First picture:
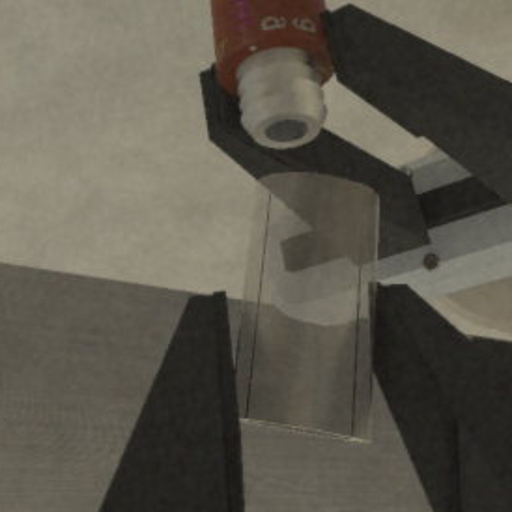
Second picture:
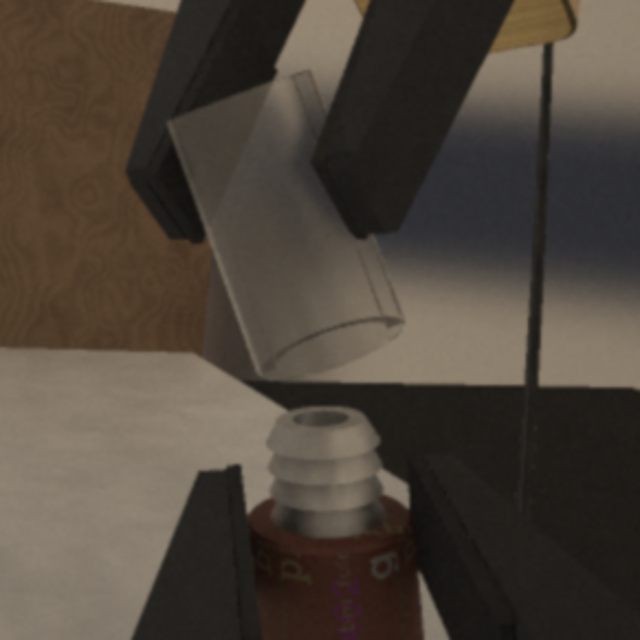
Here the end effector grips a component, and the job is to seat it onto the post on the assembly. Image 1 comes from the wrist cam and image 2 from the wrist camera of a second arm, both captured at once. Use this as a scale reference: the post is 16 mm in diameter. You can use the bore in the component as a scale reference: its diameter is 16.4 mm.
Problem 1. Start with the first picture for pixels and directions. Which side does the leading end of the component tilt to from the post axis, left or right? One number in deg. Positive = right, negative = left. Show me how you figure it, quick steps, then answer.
Leading end at [316, 191]
30 mm back along its center line: [302, 381]
If it were straight, that would be at [348, 377]
The difference has a component of 47.2 px left
At about 6.54 px/mm, that's 47.2 / 6.54 = 7.2 mm
Its rear end leans asin(7.2 / 30) = 14° that way, so its leading end points right
So: 14

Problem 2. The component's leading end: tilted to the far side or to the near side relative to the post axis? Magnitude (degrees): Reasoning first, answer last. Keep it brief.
If it were straight, the component would be seen about 65° from end-on
It's seen about 74° from end-on
Its rear end leans 74 - 65 = 9° to the far side, so its leading end points to the near side
So: 9° to the near side

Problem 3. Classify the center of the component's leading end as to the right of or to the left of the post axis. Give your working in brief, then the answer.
Leading end at [316, 191], post at [286, 131]
Gap along the axis ≈ 10.7 mm
Pushed straight on, it lands at [307, 137]
Its miss has a component of 19.7 px right
Scale that way ≈ 5.48 px/mm
Offset = 19.7 / 5.48 = 3.6 mm
So: right

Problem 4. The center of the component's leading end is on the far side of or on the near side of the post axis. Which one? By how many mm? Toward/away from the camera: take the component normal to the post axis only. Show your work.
The first picture: leading end at [316, 191], post at [286, 131]
The second picture: leading end at [331, 346], post at [320, 418]
Let g be the gap along the axis, d the offset away from the first picture's camera, and s the offset to the right in the first picture
s ≈ 3.6 mm
In the first picture it looks 11.0 mm out along the axis: 0.87 g + 0.5 d - 0.01 s = 11.0
In the second picture it looks 9.1 mm out along the axis: 0.97 g - 0.25 d - 0.09 s = 9.1
Solving: g = 10.6 mm, d = 3.6 mm
So: 3.6 mm to the far side

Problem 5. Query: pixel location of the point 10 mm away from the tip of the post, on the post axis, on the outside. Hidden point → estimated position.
[294, 181]

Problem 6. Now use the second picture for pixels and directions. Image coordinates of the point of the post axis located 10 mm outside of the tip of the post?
[314, 345]

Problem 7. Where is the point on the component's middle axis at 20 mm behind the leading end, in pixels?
[280, 208]

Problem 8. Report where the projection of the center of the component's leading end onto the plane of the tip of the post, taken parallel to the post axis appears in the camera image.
[337, 427]

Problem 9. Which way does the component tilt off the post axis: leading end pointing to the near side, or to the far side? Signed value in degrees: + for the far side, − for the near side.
4
